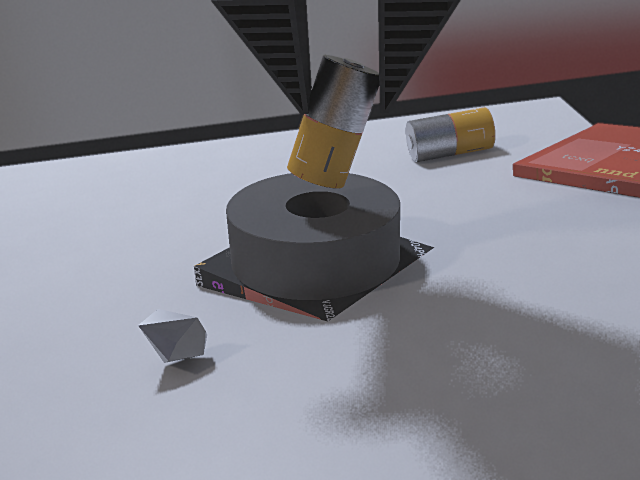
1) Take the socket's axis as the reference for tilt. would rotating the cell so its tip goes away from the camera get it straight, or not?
yes
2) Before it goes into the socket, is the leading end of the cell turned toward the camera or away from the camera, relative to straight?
toward
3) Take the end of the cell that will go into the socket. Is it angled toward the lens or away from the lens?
Toward the lens
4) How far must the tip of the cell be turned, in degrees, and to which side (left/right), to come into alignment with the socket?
20 degrees, right
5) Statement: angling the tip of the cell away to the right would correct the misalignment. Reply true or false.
true
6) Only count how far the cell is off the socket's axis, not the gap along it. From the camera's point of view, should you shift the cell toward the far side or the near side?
The far side
